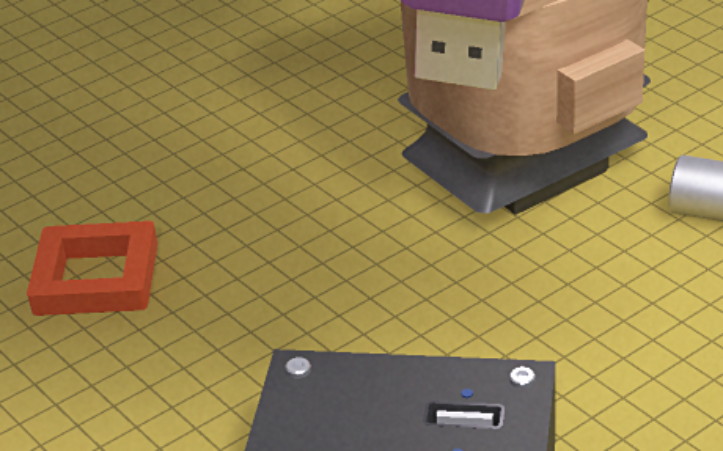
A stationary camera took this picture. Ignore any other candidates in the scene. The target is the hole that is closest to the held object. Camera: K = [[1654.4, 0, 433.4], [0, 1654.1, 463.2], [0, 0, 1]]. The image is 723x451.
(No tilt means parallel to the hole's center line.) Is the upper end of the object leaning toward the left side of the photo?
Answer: No
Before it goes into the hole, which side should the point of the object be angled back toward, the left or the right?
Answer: It should be angled back toward the right.
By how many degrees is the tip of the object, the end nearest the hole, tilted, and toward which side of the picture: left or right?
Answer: 5° to the left
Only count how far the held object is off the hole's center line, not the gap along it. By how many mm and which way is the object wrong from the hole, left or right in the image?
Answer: 1 mm right
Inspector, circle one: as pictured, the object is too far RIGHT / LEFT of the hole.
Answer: Right
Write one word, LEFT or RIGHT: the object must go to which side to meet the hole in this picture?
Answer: LEFT
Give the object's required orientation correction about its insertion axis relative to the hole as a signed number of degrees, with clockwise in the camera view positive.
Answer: -6°
